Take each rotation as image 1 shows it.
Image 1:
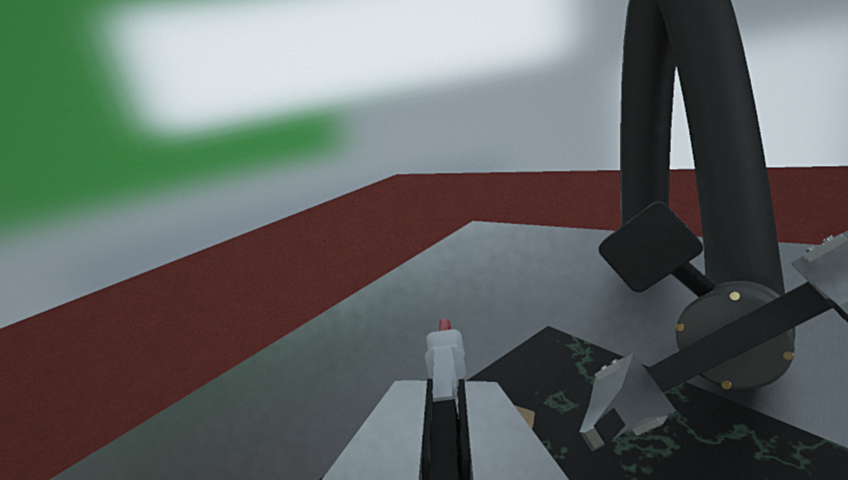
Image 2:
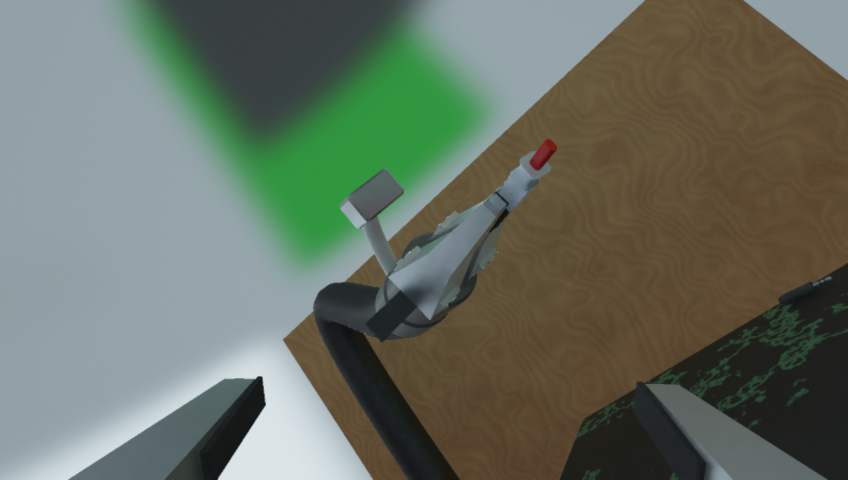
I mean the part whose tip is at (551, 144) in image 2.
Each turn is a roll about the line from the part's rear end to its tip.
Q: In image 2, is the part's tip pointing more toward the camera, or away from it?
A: Toward
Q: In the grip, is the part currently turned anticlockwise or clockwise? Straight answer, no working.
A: Anticlockwise
